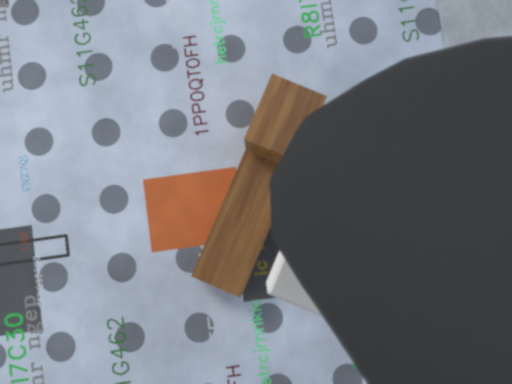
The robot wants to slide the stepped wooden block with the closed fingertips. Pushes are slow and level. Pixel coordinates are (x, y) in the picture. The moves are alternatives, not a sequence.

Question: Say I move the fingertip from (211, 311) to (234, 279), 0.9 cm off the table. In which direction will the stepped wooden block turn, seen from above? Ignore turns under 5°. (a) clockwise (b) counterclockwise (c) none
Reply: c

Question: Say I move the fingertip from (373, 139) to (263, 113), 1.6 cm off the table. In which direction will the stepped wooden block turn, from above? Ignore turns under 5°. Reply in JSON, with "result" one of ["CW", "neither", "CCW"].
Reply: {"result": "CCW"}

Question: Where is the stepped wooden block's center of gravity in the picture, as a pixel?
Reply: (268, 163)

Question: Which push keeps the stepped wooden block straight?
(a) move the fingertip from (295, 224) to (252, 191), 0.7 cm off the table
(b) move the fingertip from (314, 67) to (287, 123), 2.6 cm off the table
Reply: (b)

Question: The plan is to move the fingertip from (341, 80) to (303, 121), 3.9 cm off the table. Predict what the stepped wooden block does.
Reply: It slides along with almost no turn.

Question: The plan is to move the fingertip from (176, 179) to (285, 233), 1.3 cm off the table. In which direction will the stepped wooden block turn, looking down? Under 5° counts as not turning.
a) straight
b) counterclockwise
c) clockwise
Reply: b

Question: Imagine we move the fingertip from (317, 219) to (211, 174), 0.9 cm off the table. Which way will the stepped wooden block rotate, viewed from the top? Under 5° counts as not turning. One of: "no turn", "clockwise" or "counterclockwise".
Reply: clockwise

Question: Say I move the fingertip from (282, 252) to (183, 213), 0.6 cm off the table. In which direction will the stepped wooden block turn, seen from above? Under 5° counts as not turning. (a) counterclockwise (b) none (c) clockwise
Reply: c

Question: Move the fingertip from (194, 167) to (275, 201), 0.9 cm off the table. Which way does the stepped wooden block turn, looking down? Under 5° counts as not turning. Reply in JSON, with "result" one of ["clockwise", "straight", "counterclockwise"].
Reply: {"result": "counterclockwise"}

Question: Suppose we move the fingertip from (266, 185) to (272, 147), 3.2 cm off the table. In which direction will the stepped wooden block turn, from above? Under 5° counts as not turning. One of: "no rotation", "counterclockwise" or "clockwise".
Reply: no rotation
